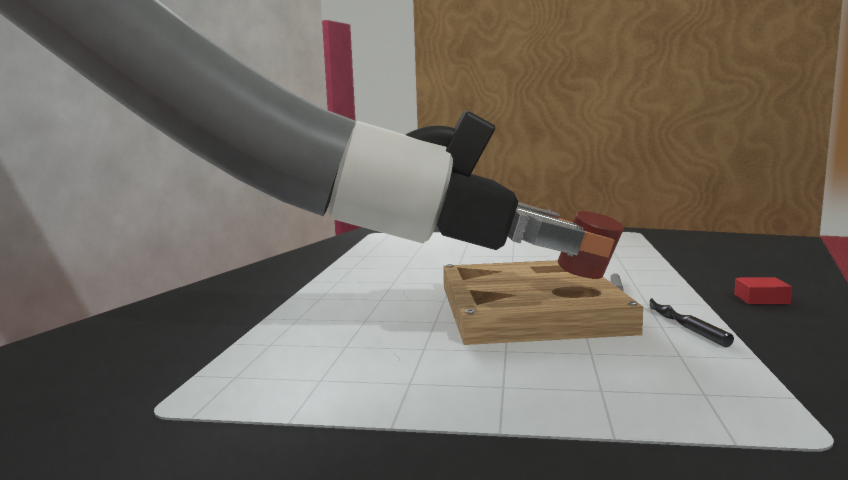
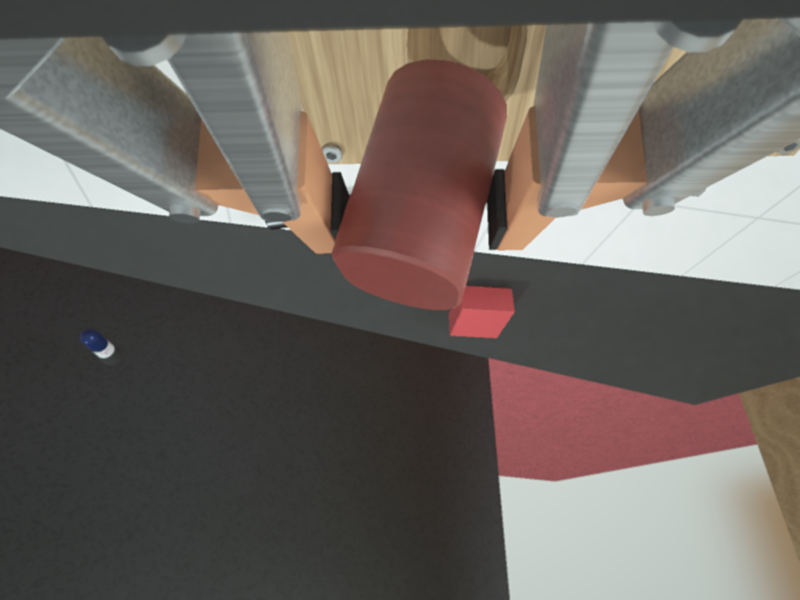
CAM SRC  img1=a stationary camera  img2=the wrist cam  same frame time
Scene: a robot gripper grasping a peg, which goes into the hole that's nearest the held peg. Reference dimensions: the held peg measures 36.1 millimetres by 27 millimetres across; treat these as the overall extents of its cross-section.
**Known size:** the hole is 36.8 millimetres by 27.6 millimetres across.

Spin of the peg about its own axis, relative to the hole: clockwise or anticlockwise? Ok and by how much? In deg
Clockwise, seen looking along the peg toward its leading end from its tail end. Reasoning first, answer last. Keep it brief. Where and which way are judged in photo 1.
Across its leading end, its midline runs from (558, 264) to (601, 273)
Matched to the hole, that would run from (558, 264) to (601, 273)
So it's rolled about 0°
=> 0 deg
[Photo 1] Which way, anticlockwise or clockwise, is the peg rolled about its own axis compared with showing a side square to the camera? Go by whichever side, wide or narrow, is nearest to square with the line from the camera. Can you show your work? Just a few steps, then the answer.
Across its leading end, its midline runs from (558, 264) to (601, 273)
Square to the camera, that would run from (558, 260) to (601, 277)
So it's rolled about 25° anticlockwise
=> anticlockwise
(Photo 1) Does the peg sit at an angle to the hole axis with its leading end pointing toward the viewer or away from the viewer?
away
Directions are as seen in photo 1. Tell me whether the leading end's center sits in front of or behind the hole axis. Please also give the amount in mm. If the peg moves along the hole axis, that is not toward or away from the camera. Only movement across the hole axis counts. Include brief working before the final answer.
Photo 1: leading end at (580, 268), hole at (577, 291)
Photo 2: leading end at (446, 116), hole at (462, 60)
Let g be the gap along the axis, d the offset away from photo 1's camera, and s the offset to the right in photo 1
s ≈ 1.9 mm
In photo 1 it looks 17.4 mm out along the axis: 0.96 g + 0.28 d = 17.4
In photo 2 it looks -4.8 mm across the axis (right is positive): 0.89 d - 0.45 s = -4.8
Solving: g = 19.4 mm, d = -4.4 mm
=> in front, 4.4 mm
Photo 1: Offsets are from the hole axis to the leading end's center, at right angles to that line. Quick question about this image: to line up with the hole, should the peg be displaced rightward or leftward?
It should be displaced leftward.
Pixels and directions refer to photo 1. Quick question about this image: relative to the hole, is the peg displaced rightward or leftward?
It's displaced rightward.
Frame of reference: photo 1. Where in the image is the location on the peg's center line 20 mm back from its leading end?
(589, 245)
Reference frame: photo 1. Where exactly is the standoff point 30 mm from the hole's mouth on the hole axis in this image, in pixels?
(577, 253)
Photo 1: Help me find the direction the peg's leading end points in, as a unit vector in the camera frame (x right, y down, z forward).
[-0.24, 0.87, 0.43]
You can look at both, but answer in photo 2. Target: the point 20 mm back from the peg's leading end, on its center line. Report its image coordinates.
(424, 193)
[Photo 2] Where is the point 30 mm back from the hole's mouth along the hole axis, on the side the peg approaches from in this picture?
(470, 146)
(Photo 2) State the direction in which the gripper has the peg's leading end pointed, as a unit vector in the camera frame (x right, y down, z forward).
[0.26, -0.94, 0.23]
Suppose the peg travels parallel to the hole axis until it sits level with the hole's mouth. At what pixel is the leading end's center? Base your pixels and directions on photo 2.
(443, 62)
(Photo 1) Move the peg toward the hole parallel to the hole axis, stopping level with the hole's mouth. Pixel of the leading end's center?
(579, 293)
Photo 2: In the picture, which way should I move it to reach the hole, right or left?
right
